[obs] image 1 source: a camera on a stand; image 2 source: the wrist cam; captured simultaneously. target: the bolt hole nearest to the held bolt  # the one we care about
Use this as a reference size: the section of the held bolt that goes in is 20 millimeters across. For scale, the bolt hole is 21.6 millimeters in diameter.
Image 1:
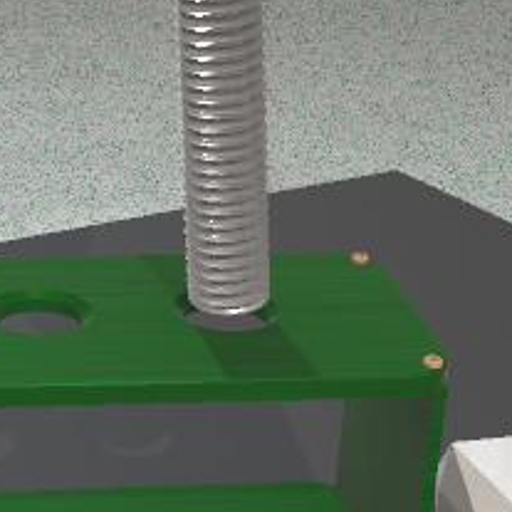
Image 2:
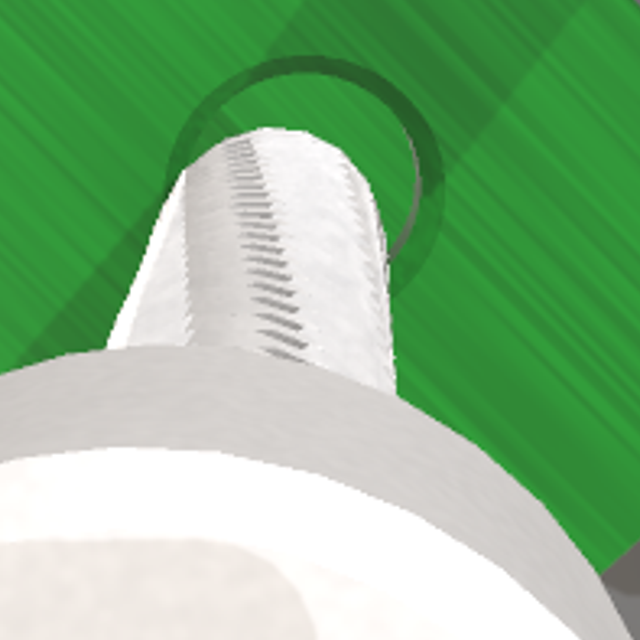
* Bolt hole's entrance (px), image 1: (226, 307)
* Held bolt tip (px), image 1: (229, 297)
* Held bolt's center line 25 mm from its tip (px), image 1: (225, 201)
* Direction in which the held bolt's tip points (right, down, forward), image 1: [0.06, 0.91, 0.41]
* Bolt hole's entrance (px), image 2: (305, 194)
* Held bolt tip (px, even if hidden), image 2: (273, 236)
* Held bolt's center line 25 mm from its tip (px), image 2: (261, 311)
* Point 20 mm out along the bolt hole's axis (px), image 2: (327, 256)
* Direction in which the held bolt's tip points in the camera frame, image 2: [0.10, -0.14, 0.98]
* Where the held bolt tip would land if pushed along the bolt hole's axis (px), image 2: (269, 222)
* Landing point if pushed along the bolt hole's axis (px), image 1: (227, 315)
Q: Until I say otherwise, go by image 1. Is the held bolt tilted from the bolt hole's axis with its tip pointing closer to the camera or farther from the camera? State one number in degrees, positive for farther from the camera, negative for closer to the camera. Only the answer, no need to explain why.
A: 4
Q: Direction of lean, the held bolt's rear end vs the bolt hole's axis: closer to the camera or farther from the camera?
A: Closer
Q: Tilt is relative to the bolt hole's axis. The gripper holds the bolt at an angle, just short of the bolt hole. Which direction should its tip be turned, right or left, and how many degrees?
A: Left, 5 degrees
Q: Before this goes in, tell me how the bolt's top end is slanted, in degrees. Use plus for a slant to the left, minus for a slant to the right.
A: +5°
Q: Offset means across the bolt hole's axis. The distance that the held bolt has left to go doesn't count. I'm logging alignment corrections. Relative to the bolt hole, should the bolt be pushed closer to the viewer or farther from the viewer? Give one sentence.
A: It should be pushed farther from the viewer.
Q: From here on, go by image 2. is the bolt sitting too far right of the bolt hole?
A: no
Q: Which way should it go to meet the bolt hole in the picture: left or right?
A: Right
